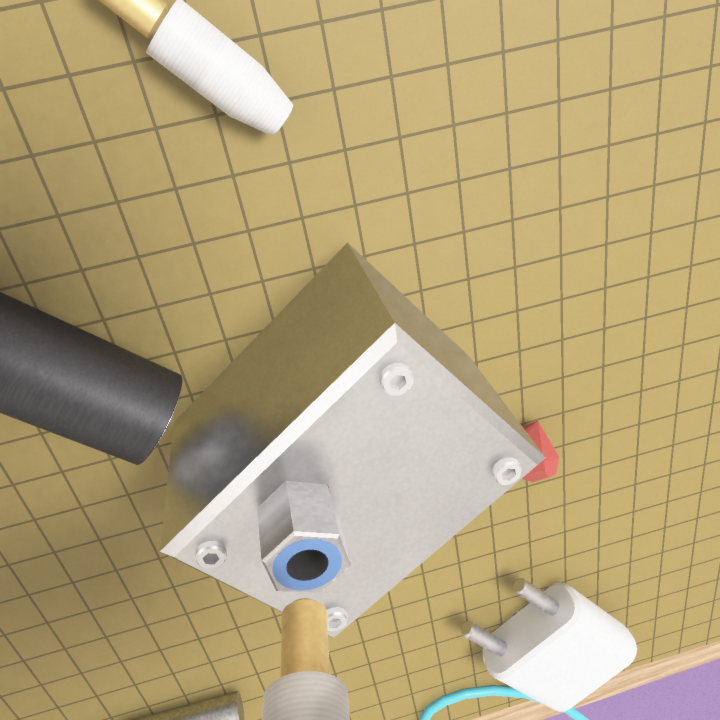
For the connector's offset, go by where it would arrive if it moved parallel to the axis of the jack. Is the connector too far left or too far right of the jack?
left
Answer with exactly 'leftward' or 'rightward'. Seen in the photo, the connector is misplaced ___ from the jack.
leftward
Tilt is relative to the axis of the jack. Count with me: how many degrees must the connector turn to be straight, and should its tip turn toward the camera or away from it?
3 degrees, away from the camera.
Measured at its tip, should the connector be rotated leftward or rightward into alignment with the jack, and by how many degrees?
Leftward, 6°
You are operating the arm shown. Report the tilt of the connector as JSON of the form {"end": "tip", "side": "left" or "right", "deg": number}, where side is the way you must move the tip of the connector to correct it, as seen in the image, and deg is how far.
{"end": "tip", "side": "left", "deg": 6}
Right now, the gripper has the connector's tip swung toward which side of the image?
Right
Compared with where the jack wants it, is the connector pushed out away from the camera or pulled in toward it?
Pulled in
